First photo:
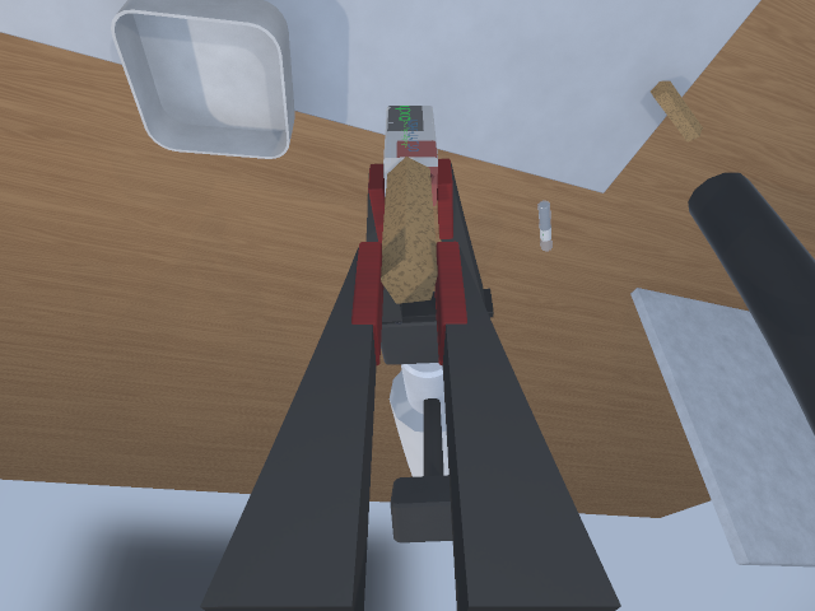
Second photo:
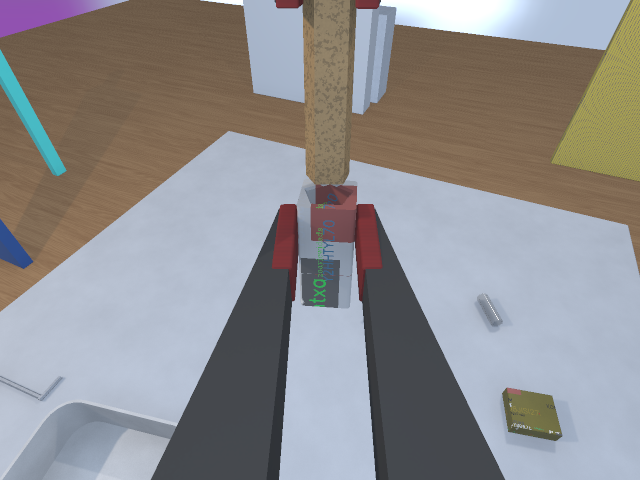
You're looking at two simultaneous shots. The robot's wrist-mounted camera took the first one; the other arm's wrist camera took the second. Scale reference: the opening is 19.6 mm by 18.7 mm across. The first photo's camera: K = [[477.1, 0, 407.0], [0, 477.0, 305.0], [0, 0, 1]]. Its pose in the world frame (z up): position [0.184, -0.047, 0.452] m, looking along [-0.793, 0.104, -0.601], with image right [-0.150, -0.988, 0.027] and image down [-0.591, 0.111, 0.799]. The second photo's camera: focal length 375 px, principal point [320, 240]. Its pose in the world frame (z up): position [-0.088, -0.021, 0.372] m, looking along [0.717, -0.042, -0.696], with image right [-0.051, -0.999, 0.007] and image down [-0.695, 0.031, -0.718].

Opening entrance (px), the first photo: [410, 183]
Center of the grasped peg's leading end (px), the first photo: [409, 177]
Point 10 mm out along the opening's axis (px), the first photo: [411, 194]
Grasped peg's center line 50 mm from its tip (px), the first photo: [409, 239]
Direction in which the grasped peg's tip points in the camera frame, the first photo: [0.00, -0.66, 0.76]
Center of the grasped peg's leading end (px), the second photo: [328, 176]
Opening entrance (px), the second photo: [328, 193]
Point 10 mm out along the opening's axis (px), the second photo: [328, 172]
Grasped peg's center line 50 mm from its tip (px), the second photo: [329, 48]
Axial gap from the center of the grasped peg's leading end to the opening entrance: 0.50 cm
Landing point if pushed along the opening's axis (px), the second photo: [327, 187]
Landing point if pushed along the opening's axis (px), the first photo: [409, 172]

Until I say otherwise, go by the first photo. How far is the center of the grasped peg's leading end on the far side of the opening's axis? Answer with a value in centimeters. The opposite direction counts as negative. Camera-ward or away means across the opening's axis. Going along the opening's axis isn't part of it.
-0.57

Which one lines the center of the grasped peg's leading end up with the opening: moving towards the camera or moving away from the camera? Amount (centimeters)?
Away, 0.57 cm

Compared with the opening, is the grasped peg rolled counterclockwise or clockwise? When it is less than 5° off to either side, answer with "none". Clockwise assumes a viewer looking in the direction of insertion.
Counterclockwise

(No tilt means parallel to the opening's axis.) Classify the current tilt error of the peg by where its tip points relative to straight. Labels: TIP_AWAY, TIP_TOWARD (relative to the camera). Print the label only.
TIP_AWAY

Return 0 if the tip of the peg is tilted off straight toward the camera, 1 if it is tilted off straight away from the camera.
1

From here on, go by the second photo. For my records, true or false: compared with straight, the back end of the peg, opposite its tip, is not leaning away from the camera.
False
